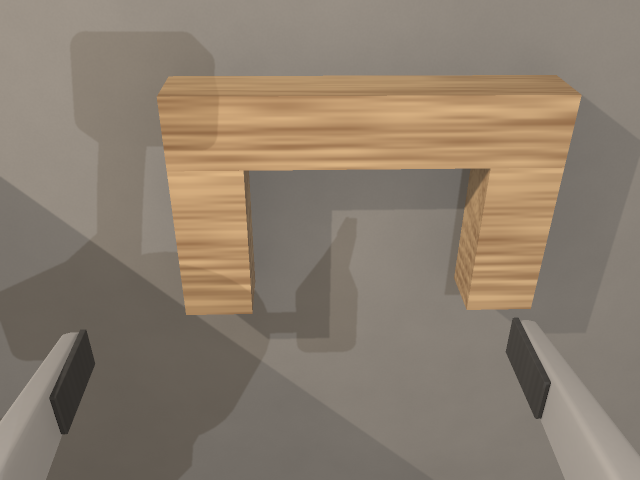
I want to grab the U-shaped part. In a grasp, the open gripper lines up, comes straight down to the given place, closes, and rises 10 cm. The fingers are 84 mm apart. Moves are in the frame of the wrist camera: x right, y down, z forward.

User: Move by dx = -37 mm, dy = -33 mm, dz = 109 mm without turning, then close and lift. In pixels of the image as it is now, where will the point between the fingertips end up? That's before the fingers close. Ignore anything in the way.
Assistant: (212, 206)

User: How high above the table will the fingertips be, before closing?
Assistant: 14 mm

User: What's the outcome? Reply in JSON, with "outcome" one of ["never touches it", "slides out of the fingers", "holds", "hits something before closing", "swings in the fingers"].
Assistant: {"outcome": "holds"}
